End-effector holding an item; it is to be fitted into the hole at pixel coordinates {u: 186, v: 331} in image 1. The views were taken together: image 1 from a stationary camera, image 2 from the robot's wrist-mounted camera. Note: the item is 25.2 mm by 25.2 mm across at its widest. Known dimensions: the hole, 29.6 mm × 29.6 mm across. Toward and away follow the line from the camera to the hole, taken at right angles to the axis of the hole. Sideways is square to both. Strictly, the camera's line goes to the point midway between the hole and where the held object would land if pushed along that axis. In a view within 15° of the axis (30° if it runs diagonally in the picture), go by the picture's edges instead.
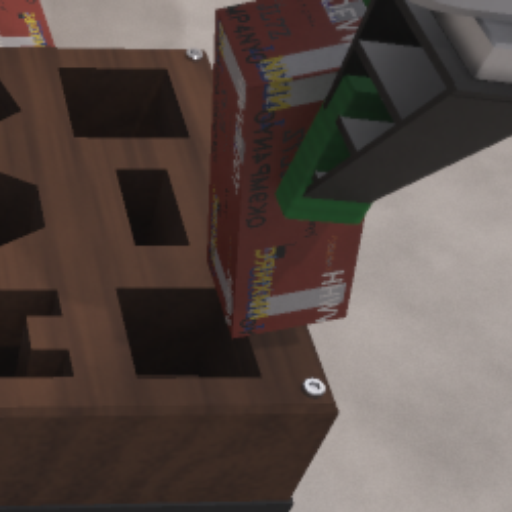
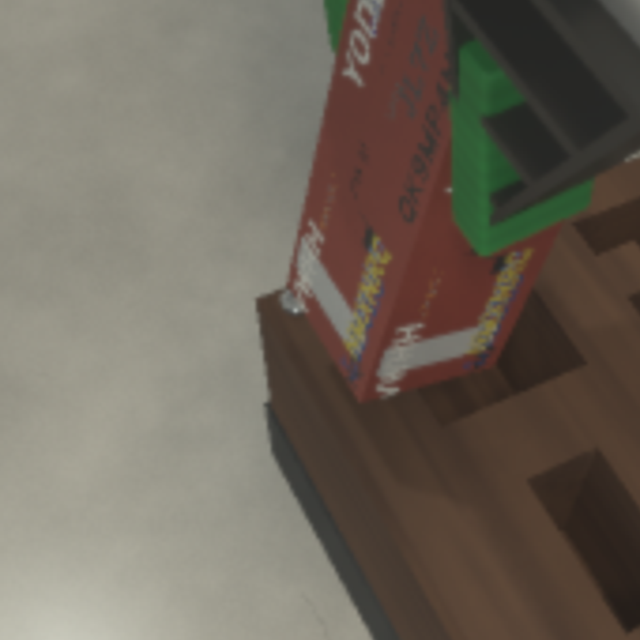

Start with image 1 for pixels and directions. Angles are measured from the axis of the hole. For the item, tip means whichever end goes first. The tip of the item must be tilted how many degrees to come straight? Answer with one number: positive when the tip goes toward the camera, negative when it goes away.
+7°
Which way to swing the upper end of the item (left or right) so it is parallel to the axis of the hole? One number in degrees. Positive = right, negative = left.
12
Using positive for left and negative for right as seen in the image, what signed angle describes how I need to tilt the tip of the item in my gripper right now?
12°
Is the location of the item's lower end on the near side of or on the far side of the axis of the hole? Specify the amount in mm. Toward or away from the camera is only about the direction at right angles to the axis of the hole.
9.2 mm to the far side
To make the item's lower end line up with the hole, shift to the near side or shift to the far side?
near side
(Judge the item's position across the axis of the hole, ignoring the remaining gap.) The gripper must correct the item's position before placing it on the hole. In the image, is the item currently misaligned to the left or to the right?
To the right
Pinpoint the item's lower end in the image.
(274, 289)
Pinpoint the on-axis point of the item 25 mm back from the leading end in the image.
(282, 206)
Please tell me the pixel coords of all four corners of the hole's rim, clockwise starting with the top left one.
(115, 287), (232, 287), (262, 377), (136, 378)
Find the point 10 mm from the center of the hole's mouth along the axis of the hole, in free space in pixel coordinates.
(197, 301)
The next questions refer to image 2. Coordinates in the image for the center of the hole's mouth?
(474, 331)
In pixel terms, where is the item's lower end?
(390, 327)
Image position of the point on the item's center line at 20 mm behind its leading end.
(423, 232)
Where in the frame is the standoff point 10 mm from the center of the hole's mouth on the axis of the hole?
(480, 295)
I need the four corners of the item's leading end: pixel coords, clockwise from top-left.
(286, 285), (418, 259), (493, 367), (359, 404)
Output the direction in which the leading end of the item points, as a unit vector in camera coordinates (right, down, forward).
[-0.29, 0.53, 0.80]
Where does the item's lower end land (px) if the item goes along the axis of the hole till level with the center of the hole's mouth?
(388, 372)
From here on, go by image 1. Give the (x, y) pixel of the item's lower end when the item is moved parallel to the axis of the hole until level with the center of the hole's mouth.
(257, 327)
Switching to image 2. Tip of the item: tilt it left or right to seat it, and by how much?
Right by 11°
